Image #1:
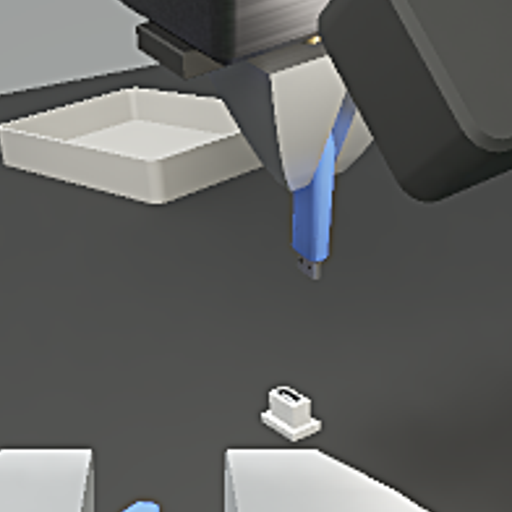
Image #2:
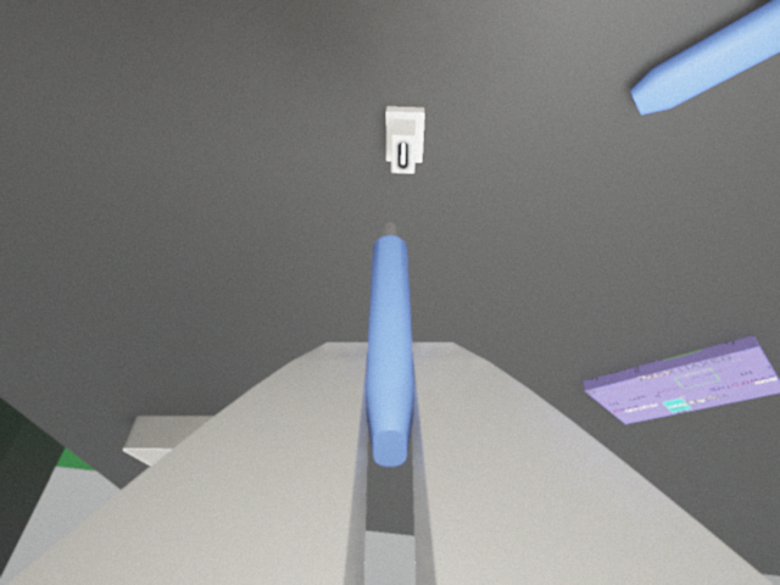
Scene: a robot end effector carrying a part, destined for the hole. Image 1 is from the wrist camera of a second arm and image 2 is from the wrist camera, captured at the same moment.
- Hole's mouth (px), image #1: [288, 395]
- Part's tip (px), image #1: [308, 272]
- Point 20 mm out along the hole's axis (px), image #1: [284, 336]
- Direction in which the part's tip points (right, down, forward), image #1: [0.05, 0.76, 0.65]
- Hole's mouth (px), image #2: [403, 155]
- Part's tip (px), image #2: [390, 240]
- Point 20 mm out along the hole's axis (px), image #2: [398, 205]
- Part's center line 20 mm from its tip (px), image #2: [390, 307]
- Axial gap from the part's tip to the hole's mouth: 44 mm
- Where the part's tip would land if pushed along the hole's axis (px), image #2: [403, 113]
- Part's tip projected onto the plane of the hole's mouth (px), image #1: [315, 411]
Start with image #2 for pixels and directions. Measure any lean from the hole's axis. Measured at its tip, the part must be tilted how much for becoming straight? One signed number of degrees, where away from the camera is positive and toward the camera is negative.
-14.8°
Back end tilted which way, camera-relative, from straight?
Toward the camera.
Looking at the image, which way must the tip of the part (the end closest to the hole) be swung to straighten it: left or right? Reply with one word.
right
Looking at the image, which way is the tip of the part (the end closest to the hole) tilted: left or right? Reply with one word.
left
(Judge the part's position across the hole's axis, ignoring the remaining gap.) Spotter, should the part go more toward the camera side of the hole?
No
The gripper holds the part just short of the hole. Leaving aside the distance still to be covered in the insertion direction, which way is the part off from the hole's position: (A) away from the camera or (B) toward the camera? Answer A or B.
B
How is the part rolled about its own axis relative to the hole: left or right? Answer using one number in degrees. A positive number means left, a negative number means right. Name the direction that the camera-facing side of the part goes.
0.0
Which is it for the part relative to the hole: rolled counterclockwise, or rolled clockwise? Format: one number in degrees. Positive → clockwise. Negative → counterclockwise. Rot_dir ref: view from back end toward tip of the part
0.0
